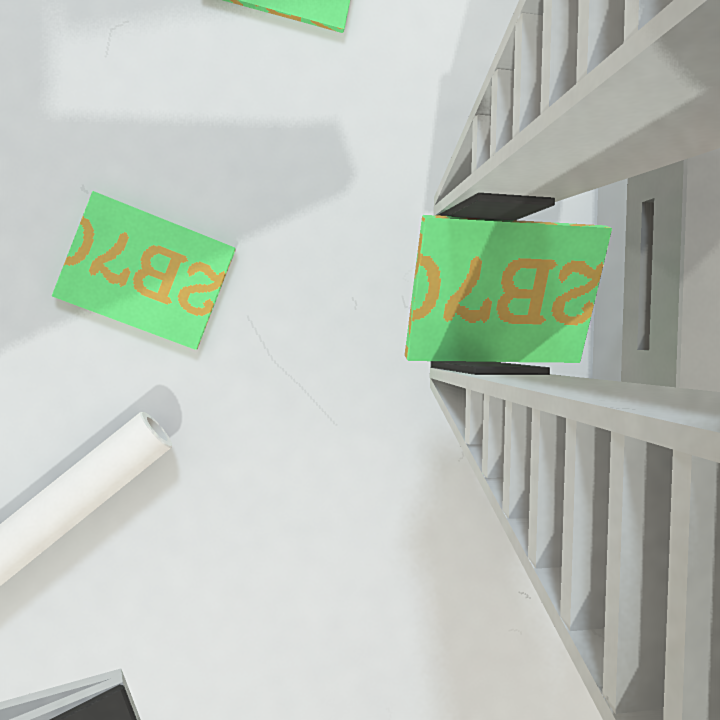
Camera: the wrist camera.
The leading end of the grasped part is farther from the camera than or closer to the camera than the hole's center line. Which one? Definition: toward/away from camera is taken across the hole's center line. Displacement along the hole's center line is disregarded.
farther
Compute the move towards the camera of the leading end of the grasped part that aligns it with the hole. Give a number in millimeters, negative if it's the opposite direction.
+1.5
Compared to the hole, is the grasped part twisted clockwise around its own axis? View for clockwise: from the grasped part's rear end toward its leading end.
yes
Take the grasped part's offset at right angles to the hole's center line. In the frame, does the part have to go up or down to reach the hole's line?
It has to go up in the frame.
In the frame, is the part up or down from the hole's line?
It's down from the line in the frame.
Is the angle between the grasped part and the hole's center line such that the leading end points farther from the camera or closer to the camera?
farther
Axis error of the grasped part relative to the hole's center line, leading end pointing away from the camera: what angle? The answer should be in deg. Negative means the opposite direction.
+3.7
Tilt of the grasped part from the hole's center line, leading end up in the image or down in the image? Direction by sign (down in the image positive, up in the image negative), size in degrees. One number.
+0.4
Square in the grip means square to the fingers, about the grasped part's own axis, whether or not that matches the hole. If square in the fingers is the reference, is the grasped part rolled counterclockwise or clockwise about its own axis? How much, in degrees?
clockwise, 20.9°
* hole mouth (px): (645, 275)
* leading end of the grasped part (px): (593, 296)
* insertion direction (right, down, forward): [0.99, 0.01, 0.14]
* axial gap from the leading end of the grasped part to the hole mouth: 8.4 mm
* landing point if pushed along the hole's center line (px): (638, 297)
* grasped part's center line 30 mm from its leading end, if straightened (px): (422, 291)
